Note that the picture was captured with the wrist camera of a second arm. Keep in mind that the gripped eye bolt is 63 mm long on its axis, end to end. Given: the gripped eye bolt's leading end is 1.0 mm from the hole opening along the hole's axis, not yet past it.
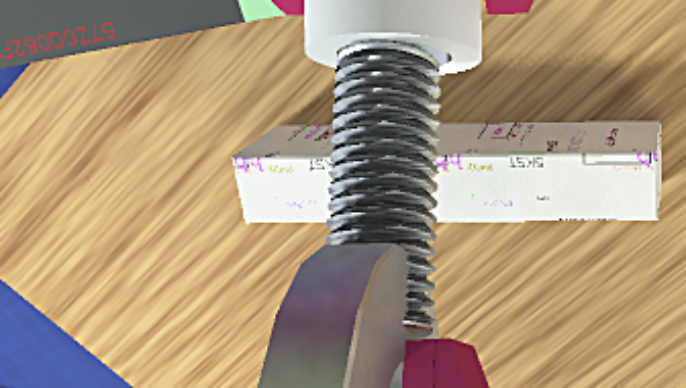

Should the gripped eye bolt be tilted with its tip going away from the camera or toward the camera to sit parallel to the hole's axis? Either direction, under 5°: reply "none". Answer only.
toward

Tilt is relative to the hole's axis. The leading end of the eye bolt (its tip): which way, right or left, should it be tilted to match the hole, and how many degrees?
Left, 3°

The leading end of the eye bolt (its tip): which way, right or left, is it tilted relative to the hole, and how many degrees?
Right, 3°

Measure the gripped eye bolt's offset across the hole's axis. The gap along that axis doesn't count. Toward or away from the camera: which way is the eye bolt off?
Toward the camera

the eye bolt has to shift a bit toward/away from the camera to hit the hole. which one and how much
away, 2.0 mm
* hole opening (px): [395, 56]
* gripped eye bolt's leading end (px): [388, 61]
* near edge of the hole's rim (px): [395, 41]
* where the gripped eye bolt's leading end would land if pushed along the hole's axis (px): [388, 50]
